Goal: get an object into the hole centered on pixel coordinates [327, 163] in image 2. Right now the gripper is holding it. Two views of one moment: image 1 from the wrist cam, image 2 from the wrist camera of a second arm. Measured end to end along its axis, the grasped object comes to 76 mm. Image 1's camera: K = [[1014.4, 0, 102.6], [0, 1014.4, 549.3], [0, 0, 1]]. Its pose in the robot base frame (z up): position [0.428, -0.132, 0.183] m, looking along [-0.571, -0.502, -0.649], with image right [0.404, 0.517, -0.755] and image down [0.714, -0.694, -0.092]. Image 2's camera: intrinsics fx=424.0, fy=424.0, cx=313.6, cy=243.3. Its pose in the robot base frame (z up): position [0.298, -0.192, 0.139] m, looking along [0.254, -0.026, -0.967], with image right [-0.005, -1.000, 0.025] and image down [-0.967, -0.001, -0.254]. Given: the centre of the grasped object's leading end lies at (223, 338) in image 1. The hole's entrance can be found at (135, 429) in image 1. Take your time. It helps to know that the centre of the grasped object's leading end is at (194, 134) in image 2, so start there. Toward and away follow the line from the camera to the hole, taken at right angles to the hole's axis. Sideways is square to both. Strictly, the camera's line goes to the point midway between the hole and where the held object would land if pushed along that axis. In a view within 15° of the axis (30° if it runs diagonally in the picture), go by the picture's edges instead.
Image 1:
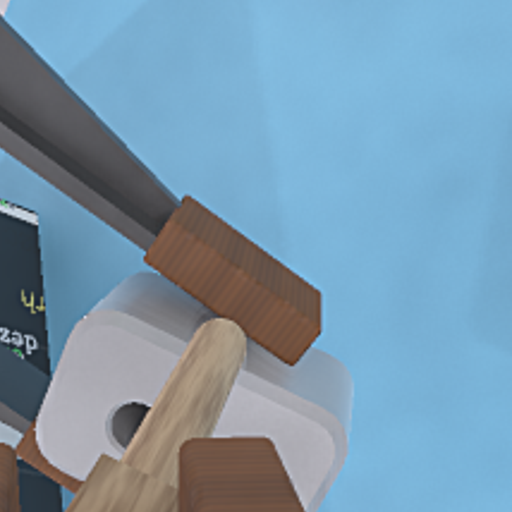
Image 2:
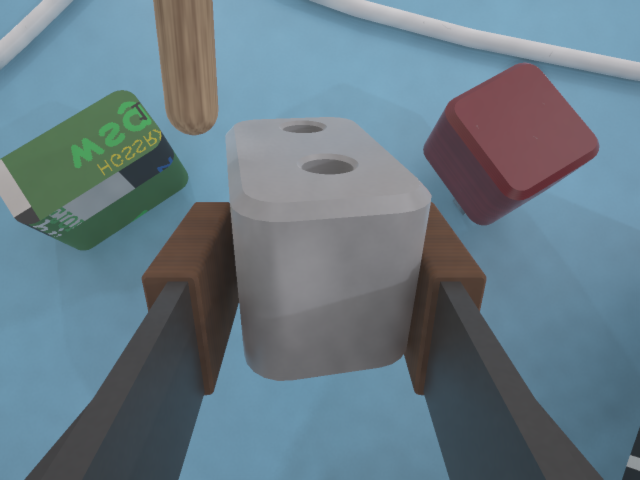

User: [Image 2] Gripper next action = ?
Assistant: Swing the object's back end 2.4 deg left, pivoting on its tip. Shift the object 20.4 mm right and 4.8 mm to the near side. Then slide it straight in.
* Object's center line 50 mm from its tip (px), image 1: (147, 489)
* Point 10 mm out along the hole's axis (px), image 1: (120, 452)
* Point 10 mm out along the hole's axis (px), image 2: (329, 96)
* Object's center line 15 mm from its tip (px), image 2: (185, 26)
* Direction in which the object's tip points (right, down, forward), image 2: [-0.05, 0.87, 0.48]
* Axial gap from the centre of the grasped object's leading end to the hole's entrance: 3.7 mm
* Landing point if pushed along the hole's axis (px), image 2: (197, 156)
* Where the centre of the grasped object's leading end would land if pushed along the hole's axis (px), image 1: (226, 332)
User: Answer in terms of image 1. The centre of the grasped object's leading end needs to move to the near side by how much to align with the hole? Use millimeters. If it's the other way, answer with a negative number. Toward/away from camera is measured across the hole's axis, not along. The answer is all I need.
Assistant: -20.5
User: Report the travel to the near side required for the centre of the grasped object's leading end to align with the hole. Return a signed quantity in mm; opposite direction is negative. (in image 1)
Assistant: -20.5
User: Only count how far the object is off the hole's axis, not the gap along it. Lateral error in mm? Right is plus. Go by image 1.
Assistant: 4.2 mm
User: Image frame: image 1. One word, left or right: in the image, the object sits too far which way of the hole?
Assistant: right
